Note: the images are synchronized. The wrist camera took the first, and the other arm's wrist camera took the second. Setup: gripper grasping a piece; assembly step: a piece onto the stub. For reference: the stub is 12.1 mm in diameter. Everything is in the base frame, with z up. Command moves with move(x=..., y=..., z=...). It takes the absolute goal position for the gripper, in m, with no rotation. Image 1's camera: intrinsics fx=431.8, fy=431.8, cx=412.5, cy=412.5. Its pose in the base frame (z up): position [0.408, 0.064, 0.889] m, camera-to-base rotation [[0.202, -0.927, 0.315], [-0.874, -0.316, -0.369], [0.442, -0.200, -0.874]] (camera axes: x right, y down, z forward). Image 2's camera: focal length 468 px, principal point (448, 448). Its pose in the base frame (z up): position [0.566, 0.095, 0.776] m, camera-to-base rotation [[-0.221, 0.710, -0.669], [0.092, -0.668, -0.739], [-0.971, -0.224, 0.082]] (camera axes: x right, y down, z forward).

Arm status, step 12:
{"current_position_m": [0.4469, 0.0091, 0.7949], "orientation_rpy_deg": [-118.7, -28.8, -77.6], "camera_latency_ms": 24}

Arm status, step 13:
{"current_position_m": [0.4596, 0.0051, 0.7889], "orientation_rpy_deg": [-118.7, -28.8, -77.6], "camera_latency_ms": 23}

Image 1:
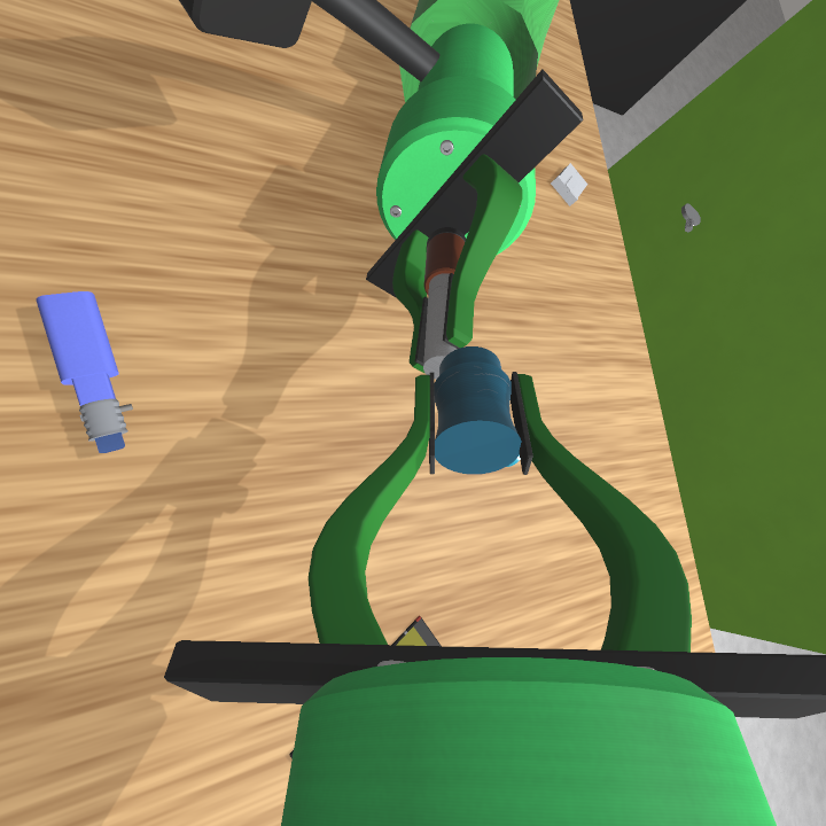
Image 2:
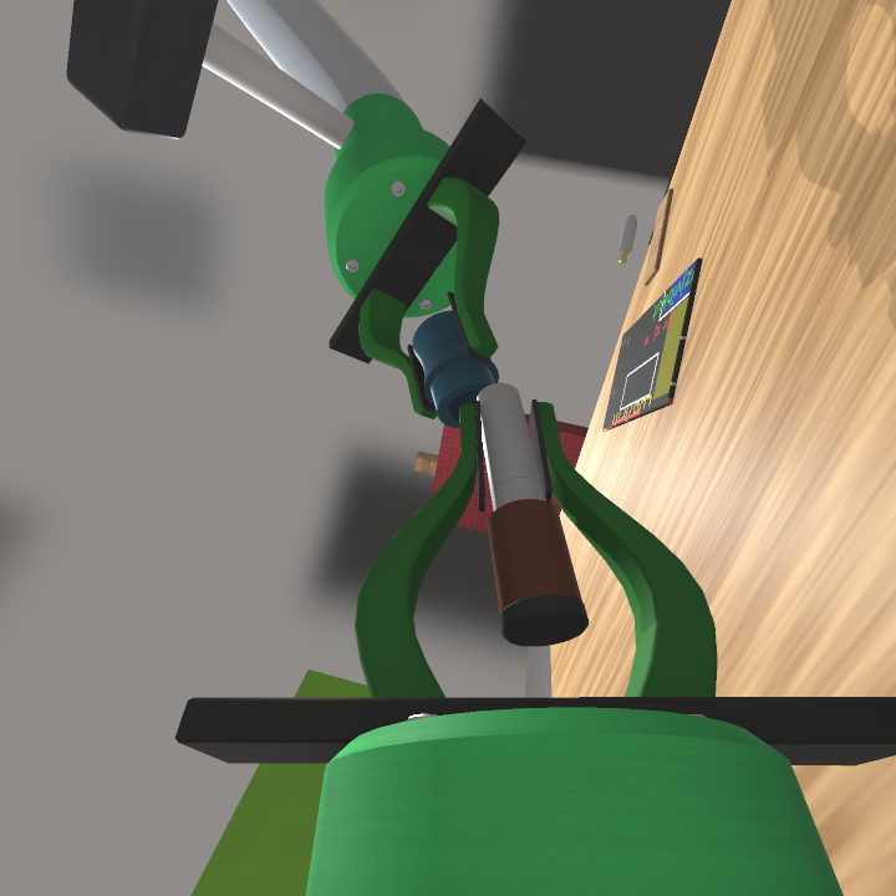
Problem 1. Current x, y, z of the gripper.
[0.4596, 0.0051, 0.7889]

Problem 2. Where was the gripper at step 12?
[0.4469, 0.0091, 0.7949]

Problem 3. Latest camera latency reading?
23 ms
